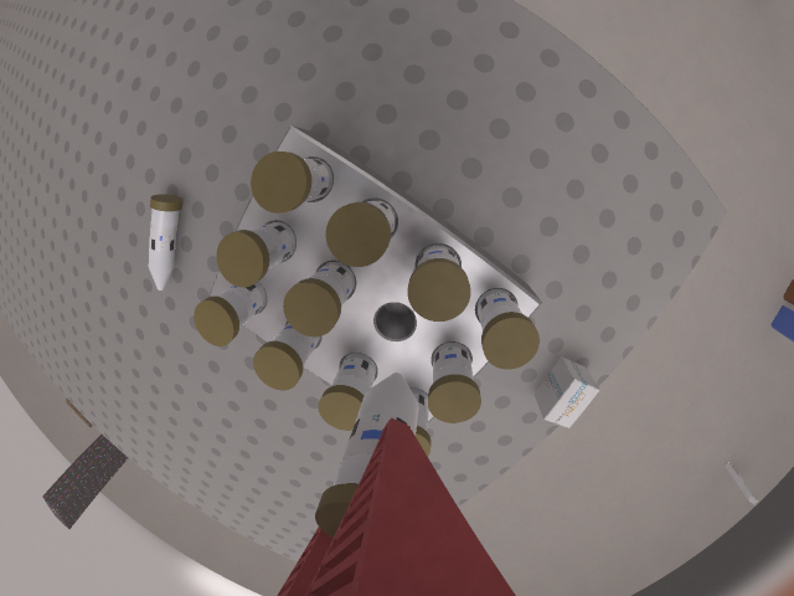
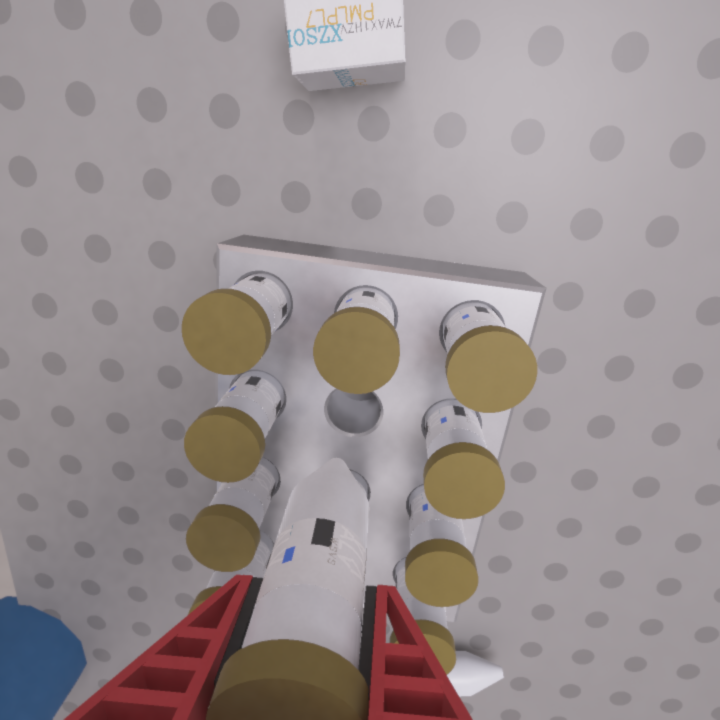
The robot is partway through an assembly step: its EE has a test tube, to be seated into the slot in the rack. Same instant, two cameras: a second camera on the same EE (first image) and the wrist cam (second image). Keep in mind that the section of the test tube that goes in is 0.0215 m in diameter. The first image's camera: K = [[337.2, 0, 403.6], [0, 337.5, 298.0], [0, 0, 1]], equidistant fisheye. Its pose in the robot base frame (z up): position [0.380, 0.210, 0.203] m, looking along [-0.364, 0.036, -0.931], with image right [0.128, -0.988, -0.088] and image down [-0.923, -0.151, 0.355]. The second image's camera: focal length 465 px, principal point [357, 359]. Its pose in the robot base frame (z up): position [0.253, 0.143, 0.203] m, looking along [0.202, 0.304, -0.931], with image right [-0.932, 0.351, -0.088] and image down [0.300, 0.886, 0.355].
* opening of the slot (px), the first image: [395, 322]
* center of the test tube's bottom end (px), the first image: [396, 377]
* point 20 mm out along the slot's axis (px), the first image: [390, 339]
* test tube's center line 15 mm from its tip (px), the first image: [392, 399]
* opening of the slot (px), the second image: [353, 411]
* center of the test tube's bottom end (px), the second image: [336, 465]
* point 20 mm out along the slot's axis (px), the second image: [348, 435]
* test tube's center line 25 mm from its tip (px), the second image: [326, 522]
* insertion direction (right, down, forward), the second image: [0.09, -0.35, 0.93]
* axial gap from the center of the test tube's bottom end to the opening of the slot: 49.7 mm
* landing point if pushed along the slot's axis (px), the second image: [352, 395]
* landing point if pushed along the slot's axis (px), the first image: [406, 327]

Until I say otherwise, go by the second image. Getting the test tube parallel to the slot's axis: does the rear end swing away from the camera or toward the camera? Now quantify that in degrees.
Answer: toward, 1°

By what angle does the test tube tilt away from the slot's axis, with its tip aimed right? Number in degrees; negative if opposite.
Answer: -1

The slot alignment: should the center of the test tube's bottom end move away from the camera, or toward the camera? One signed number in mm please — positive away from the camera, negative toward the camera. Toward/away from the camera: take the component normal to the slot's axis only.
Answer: 6.8

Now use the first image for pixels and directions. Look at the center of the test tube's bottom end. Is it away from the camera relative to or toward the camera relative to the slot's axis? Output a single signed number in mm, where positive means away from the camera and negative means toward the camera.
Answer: 1.6

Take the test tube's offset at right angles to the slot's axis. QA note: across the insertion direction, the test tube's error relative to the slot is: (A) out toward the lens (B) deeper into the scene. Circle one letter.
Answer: B
